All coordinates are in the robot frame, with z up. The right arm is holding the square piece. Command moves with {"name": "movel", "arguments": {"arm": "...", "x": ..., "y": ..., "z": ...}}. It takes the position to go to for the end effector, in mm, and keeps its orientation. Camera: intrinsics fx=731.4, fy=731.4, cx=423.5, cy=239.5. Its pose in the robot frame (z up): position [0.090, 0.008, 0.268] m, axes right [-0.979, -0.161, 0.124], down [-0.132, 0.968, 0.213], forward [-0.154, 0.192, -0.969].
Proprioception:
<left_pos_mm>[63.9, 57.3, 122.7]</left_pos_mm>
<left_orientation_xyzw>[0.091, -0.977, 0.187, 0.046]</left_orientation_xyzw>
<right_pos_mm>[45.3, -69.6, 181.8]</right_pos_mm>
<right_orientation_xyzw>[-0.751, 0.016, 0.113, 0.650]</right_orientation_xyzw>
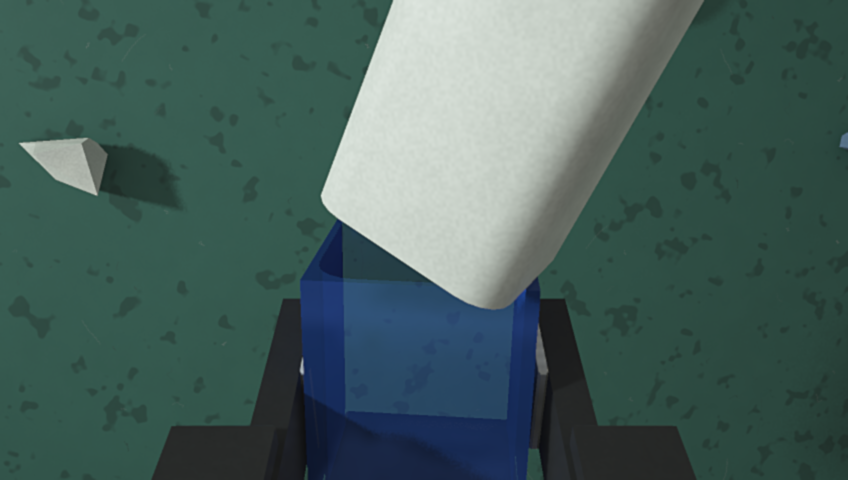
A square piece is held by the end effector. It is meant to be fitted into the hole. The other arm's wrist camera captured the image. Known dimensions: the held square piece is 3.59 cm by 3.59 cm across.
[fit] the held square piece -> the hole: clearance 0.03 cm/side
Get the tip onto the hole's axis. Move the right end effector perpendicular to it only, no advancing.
{"name": "movel", "arguments": {"arm": "right", "x": 47.1, "y": -70.5, "z": 171.6}}
